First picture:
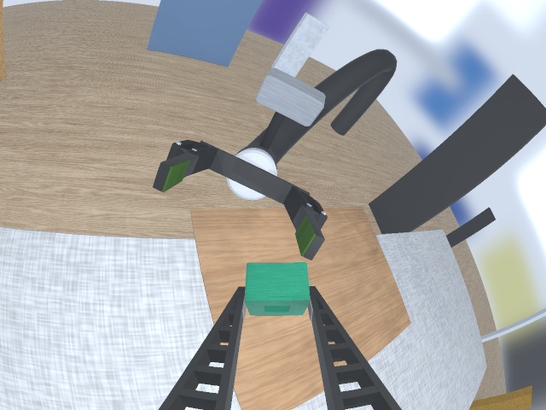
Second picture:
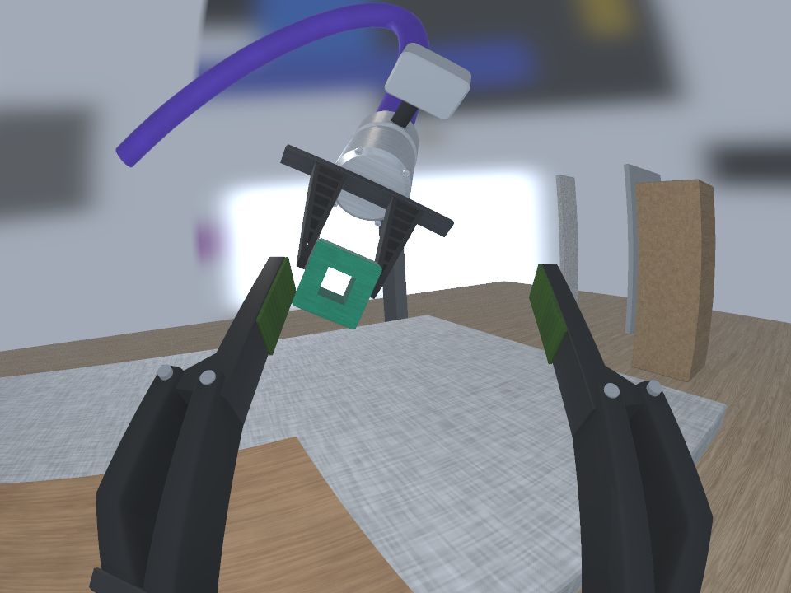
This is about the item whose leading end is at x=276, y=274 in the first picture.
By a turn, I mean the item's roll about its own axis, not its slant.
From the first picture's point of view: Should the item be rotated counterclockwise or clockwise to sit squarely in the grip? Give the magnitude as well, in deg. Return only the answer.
0.0°
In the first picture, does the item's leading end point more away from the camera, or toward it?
Away
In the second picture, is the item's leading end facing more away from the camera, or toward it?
Toward
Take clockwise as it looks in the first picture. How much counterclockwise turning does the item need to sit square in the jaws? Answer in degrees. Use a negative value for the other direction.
0.0
